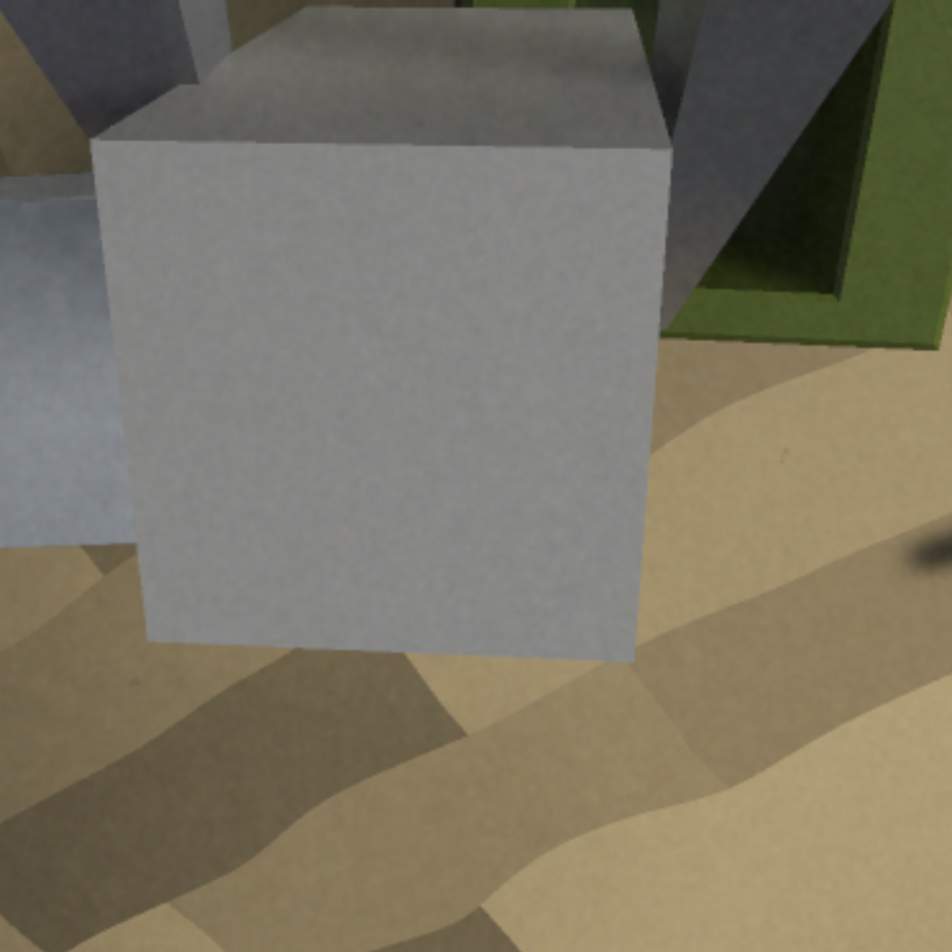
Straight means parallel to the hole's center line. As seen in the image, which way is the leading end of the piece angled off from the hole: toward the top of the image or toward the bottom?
bottom

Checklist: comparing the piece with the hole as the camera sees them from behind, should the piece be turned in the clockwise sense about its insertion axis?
Yes

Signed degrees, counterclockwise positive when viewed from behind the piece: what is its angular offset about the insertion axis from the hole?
+2

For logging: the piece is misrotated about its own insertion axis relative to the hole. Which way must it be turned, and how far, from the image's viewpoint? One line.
clockwise 2 degrees

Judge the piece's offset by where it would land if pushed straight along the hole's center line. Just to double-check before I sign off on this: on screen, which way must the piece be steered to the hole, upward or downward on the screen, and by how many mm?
Downward, 1 mm

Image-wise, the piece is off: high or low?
High

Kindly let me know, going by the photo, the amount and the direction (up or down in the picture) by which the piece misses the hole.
Up, 1 mm

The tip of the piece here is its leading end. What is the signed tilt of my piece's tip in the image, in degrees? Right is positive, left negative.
3°

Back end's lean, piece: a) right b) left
b

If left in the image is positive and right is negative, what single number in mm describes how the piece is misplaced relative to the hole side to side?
+36 mm

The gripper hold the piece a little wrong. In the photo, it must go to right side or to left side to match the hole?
Right side
